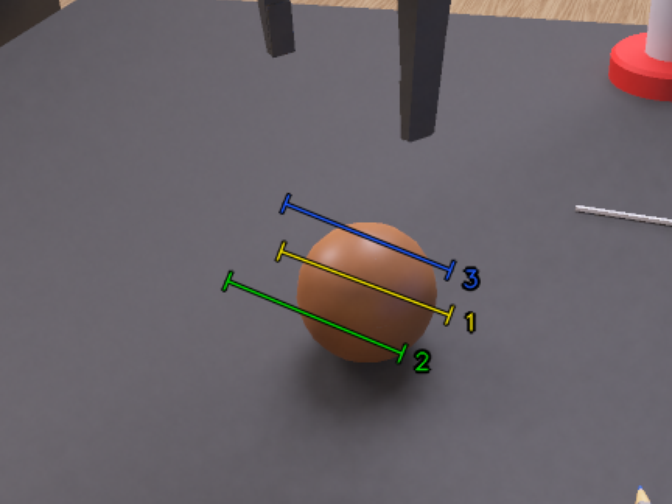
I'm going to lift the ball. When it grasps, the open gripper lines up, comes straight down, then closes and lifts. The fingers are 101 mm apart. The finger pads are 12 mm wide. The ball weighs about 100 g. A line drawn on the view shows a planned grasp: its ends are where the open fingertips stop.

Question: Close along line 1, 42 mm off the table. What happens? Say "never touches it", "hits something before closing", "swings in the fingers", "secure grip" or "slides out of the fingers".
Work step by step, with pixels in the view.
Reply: Open fingertips: (280, 251) and (449, 315)
Way in: clear.
The fingers overlap it by 27 mm from their tips.
Width at the pads: 65 mm
Once gripped, the pads press on it about 10° from head-on.
Weight: about 100 g
Center of mass: (366, 292), 3 mm horizontally from the middle of where it's gripped
The pads can hold that.
Answer: secure grip
